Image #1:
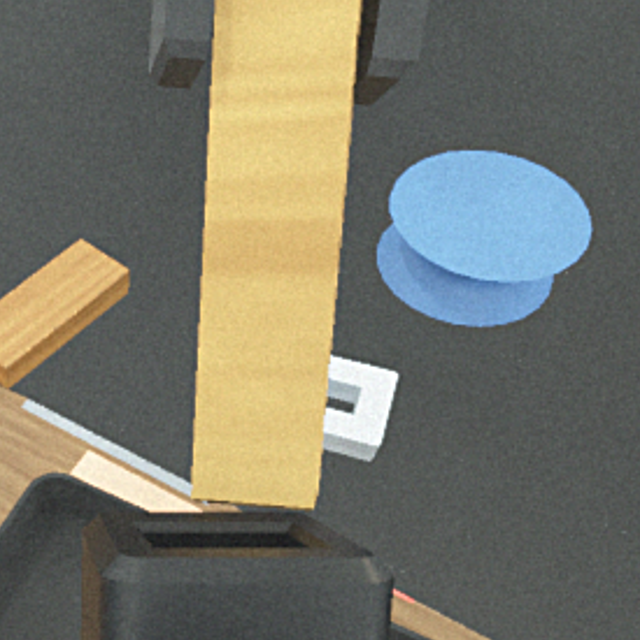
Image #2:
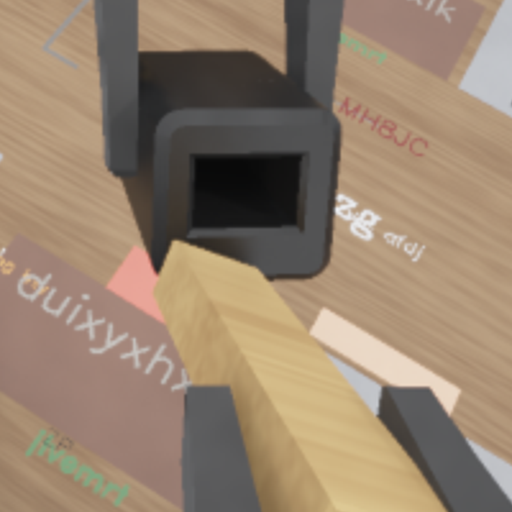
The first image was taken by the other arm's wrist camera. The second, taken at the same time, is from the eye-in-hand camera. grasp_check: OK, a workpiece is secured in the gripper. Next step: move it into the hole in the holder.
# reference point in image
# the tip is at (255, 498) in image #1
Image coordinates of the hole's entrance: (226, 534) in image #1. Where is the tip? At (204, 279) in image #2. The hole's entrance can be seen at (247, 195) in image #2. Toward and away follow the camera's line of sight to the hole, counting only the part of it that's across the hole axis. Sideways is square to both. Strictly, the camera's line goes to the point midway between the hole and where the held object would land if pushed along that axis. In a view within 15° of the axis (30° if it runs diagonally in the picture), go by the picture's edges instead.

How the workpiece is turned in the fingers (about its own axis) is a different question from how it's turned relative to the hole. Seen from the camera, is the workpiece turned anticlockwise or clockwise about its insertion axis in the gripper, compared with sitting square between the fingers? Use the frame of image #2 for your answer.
Clockwise

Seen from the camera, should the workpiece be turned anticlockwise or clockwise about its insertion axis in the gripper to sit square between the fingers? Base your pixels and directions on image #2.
Anticlockwise

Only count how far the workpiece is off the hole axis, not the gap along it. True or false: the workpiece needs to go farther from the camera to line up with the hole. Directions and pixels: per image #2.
False

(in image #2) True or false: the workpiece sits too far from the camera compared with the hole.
True

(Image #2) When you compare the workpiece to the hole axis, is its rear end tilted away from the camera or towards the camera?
Towards

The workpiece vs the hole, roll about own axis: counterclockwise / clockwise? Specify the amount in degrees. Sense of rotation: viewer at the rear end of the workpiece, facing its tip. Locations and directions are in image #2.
Clockwise, 21°

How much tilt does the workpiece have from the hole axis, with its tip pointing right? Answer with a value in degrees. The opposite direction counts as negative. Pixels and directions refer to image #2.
-3

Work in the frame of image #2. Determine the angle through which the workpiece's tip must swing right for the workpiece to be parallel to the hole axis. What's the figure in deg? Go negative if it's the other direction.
3
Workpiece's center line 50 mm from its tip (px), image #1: (284, 87)
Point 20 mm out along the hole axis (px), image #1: (234, 362)
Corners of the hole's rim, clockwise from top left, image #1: (142, 523), (286, 523), (320, 545), (158, 545)
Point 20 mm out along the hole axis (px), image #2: (279, 239)
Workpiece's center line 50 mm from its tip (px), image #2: (289, 417)
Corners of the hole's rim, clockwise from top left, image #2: (196, 159), (303, 158), (298, 229), (192, 231)
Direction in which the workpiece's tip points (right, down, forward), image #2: [-0.13, -0.23, 0.96]
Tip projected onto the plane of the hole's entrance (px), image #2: (202, 275)
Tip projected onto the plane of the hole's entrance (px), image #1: (254, 512)
